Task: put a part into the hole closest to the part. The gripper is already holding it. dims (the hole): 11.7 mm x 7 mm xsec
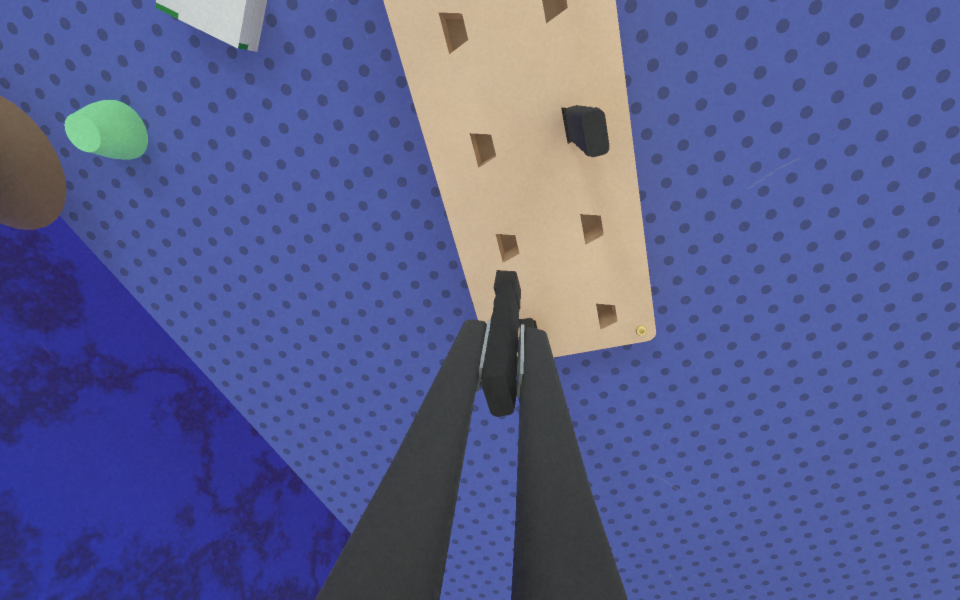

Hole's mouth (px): [508, 246]
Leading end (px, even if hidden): [509, 282]
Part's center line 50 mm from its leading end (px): [501, 364]
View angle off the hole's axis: 17°
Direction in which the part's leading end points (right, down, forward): [0.09, -0.42, 0.90]
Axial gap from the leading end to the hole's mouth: 23.5 mm
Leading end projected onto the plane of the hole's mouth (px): [512, 258]
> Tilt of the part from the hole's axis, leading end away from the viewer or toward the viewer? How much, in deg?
0°
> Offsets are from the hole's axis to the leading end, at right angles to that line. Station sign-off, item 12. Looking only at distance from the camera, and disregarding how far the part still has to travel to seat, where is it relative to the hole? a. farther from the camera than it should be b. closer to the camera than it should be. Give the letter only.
a
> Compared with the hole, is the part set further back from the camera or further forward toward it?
Further back
